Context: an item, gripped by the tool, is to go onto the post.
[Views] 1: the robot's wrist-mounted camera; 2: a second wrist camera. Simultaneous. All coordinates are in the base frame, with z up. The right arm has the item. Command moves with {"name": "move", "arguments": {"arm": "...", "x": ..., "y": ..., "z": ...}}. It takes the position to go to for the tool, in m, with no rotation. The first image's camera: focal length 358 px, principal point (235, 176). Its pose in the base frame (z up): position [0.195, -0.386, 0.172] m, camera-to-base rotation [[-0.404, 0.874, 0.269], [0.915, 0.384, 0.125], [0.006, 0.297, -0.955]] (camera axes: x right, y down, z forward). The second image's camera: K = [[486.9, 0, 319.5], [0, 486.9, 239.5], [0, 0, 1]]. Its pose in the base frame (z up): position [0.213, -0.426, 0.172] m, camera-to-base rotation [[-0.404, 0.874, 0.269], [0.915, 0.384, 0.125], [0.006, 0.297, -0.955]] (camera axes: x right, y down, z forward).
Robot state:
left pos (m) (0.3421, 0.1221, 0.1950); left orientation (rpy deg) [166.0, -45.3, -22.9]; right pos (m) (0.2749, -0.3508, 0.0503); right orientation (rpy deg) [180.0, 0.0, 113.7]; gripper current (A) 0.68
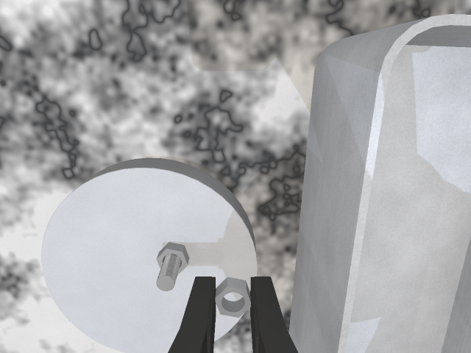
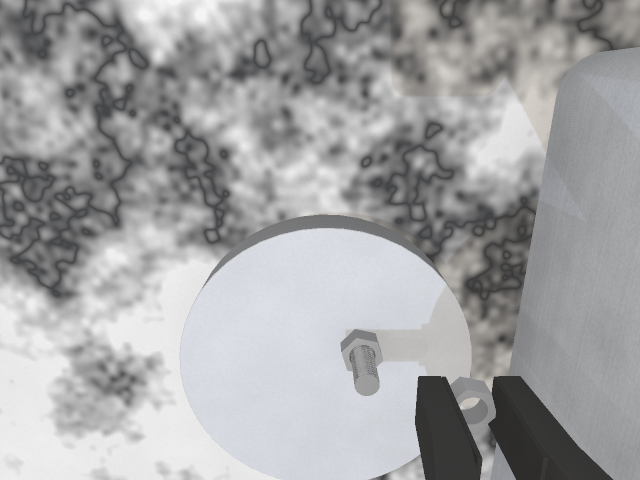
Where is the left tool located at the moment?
(0.3421, 0.1221, 0.1950)
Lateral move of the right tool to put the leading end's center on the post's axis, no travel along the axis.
{"name": "move", "arguments": {"arm": "right", "x": 0.2866, "y": -0.3766, "z": 0.0503}}
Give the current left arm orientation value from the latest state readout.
[166.0, -45.3, -22.9]
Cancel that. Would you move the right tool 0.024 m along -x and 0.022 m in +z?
{"name": "move", "arguments": {"arm": "right", "x": 0.2509, "y": -0.3508, "z": 0.0723}}
